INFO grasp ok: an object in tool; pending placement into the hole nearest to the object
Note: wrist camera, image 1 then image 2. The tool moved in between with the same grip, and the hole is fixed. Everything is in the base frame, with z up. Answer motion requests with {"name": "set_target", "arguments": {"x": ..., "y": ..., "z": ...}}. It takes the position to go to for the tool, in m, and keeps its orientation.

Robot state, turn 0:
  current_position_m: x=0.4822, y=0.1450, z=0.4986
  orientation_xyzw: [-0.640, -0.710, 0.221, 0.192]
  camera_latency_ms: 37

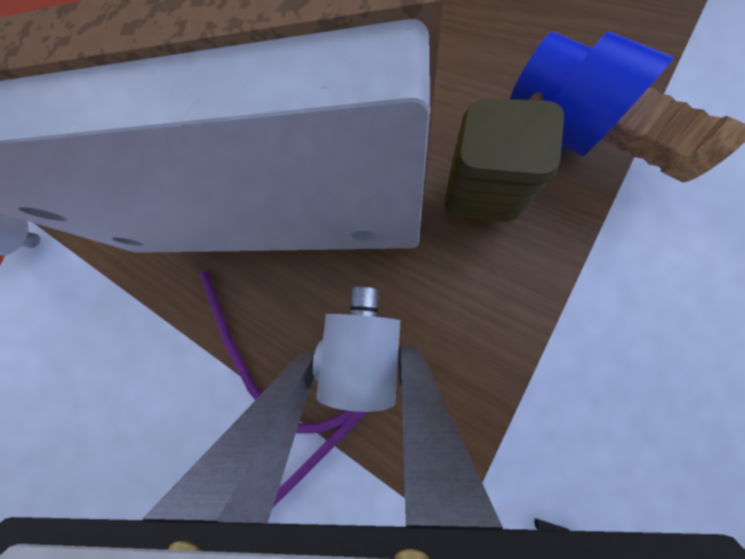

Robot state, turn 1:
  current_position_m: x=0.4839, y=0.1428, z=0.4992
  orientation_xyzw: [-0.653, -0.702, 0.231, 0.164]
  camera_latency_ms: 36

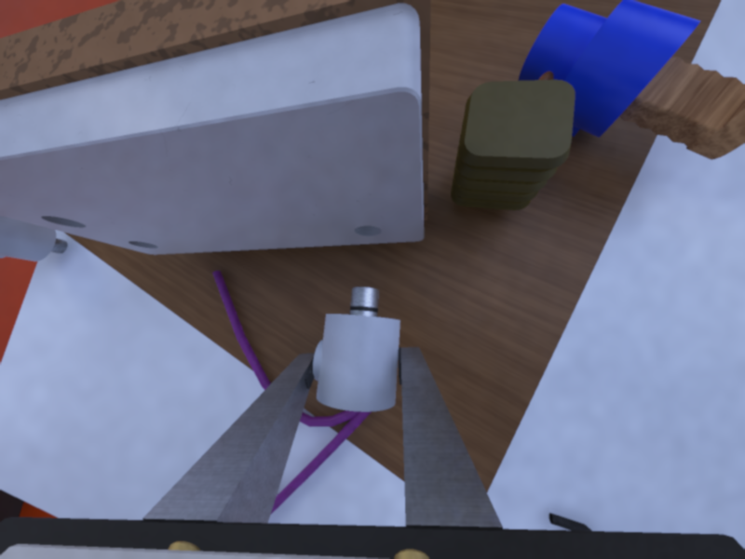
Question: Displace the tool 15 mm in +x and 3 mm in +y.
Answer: {"name": "set_target", "arguments": {"x": 0.4989, "y": 0.1458, "z": 0.4992}}
